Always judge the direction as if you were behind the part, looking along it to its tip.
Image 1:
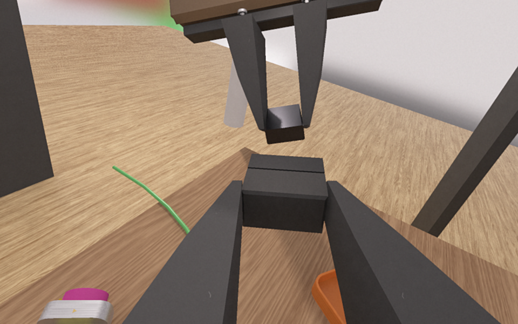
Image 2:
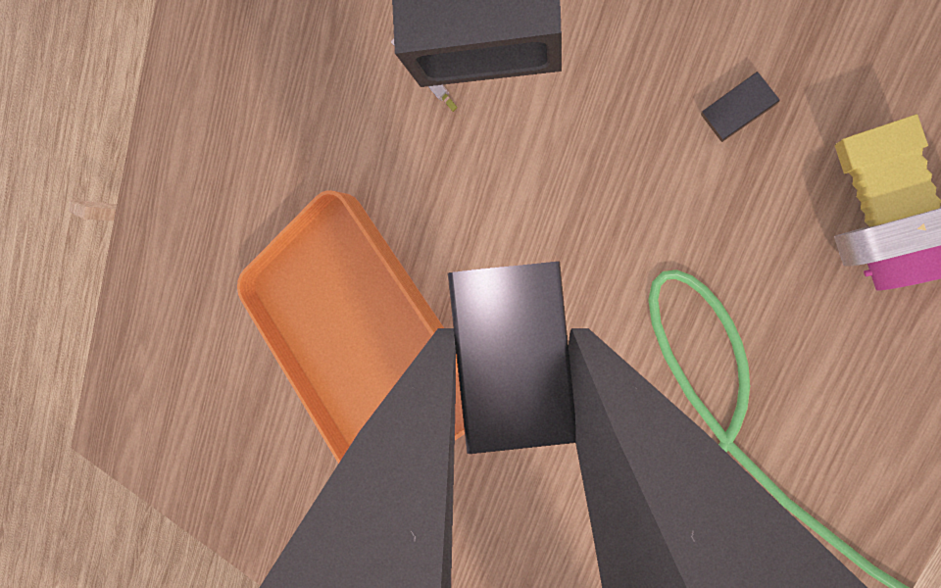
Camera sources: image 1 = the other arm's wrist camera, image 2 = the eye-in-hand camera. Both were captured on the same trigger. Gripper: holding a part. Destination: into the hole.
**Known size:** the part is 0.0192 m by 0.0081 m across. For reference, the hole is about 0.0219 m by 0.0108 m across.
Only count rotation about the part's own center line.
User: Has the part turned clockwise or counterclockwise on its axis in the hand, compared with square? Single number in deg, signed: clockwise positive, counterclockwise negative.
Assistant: 0
